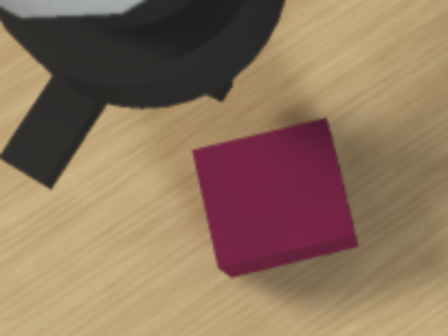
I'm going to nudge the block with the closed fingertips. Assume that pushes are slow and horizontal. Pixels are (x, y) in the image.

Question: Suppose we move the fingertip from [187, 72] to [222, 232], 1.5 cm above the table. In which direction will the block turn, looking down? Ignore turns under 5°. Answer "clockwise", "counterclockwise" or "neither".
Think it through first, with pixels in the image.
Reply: In the image, it goes mostly down.
The center of mass is at [277, 199].
The push's line passes left of the center of mass.
Pushing down, left of the center of mass, turns it counterclockwise.
Answer: counterclockwise
